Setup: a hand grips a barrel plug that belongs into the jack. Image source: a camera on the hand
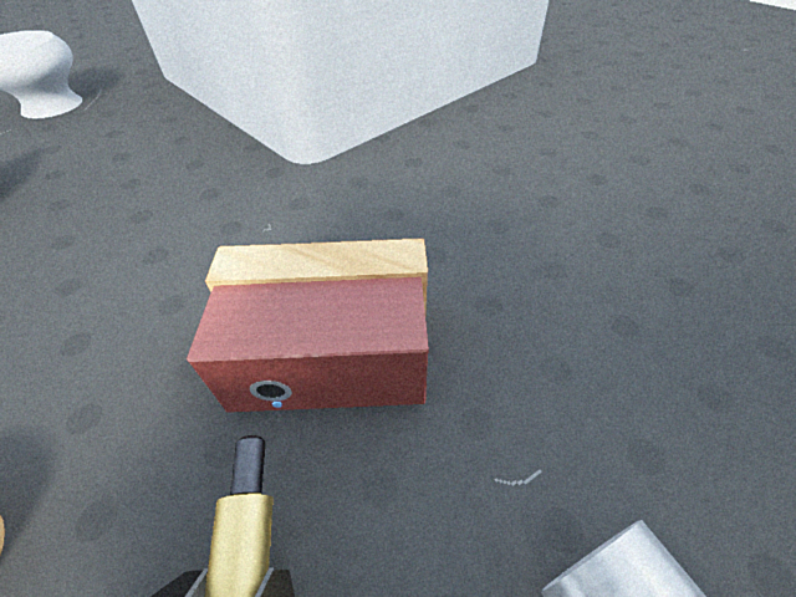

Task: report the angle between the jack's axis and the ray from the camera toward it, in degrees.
62°
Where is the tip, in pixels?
[251, 438]
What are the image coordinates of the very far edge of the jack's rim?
[269, 397]
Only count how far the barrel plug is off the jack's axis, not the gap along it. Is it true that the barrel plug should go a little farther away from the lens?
Yes
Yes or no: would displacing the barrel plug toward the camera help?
No
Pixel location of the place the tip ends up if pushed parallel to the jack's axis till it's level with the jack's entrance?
[262, 386]
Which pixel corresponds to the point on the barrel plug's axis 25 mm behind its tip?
[236, 594]
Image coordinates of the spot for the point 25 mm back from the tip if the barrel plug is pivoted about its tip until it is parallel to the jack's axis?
[218, 594]
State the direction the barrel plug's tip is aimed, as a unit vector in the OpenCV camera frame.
[-0.10, -0.82, 0.56]
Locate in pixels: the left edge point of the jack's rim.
[256, 389]
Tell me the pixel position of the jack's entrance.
[270, 391]
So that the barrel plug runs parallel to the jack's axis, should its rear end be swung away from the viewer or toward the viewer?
Toward
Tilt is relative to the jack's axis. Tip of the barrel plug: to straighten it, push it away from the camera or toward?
Away
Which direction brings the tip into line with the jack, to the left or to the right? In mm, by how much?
Right, 1.9 mm
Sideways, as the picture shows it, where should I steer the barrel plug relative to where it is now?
Further right
